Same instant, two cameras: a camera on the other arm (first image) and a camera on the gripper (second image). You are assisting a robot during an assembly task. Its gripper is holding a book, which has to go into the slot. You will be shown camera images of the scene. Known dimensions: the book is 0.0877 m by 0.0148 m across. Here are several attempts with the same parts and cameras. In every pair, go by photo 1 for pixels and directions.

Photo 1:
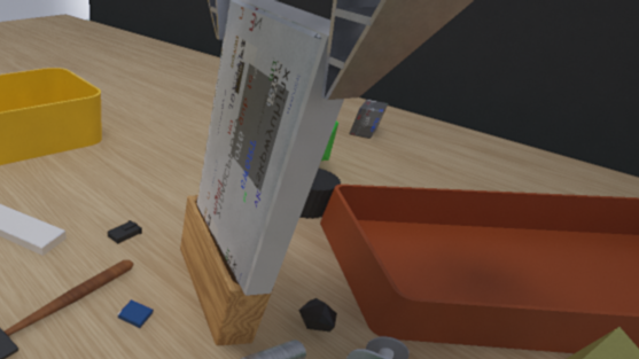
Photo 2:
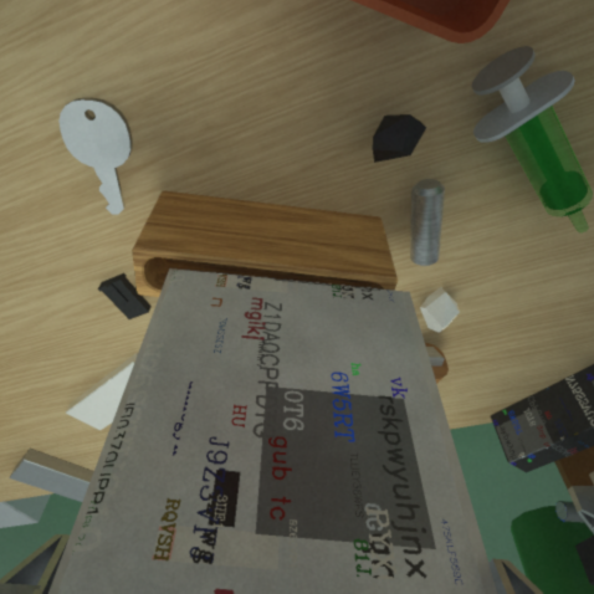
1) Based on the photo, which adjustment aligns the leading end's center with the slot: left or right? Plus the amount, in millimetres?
Left, 3 mm

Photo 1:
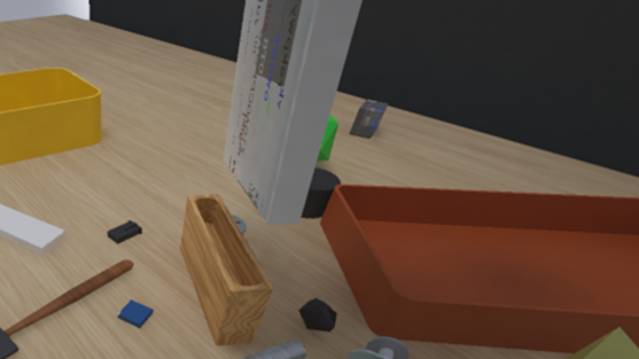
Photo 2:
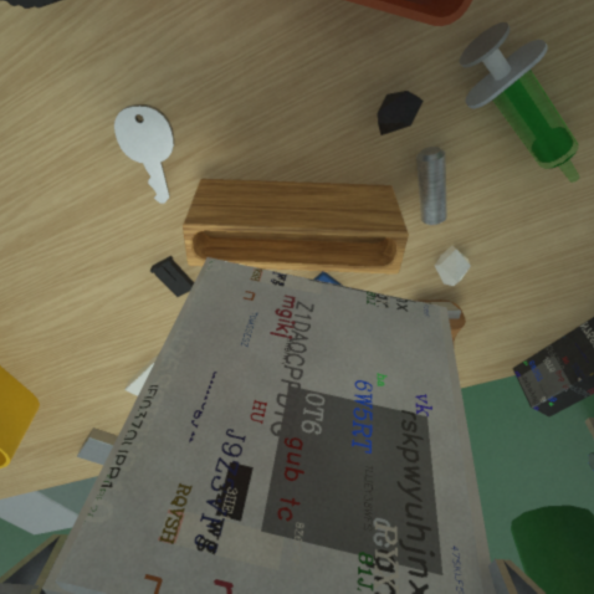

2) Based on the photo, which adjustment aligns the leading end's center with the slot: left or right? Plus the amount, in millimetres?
Left, 9 mm

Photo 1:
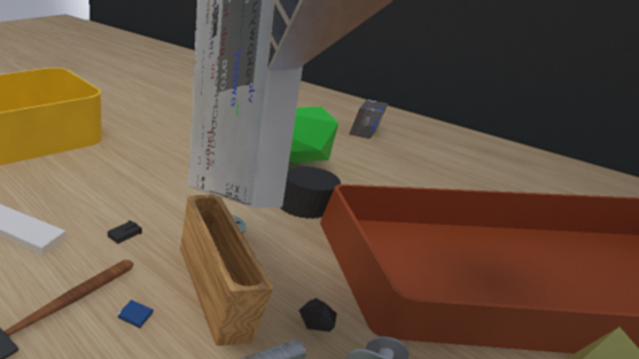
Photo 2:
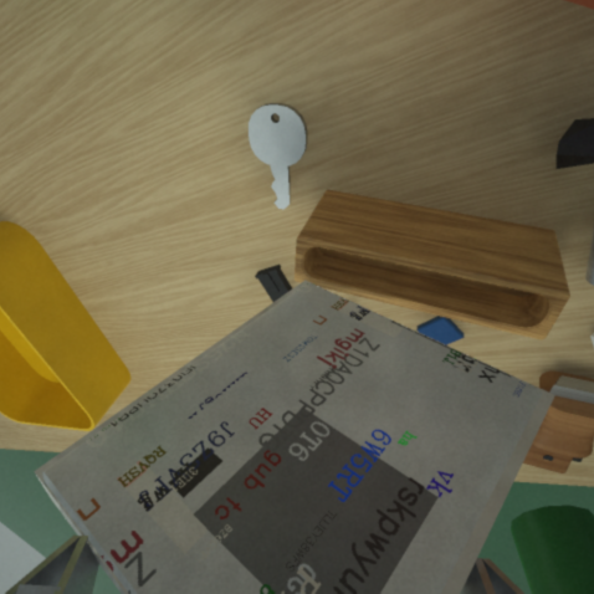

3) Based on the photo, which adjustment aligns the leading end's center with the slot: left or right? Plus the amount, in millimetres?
Right, 4 mm
